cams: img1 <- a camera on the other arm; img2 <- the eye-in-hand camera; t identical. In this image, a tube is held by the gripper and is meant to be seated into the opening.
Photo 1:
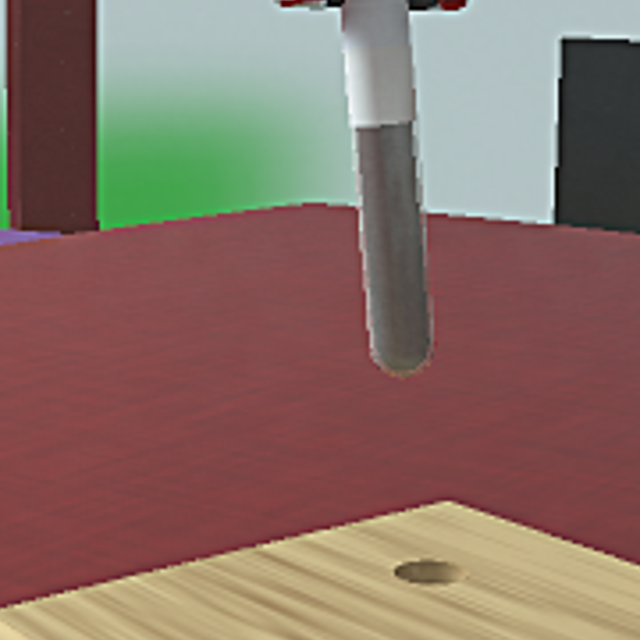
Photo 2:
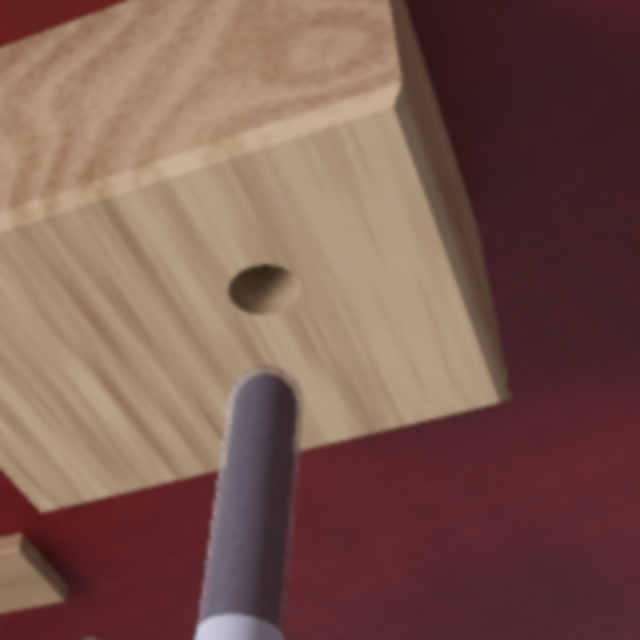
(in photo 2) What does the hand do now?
Swing the tube's back end 6 degrees right, pivoting on its tip. Shift the tube 10.0 mm to the far side. Then guide it straight in.
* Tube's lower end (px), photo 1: (405, 376)
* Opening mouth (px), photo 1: (430, 572)
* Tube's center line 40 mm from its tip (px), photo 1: (378, 57)
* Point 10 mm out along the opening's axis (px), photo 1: (432, 495)
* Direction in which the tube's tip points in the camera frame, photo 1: [0.08, 0.92, 0.38]
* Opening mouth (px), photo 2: (264, 290)
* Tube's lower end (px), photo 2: (269, 375)
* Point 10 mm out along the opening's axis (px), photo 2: (266, 349)
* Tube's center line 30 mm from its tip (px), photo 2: (242, 618)
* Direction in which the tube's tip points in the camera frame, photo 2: [0.11, -0.77, 0.63]
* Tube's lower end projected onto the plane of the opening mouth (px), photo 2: (263, 232)
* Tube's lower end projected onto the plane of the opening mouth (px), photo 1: (401, 548)
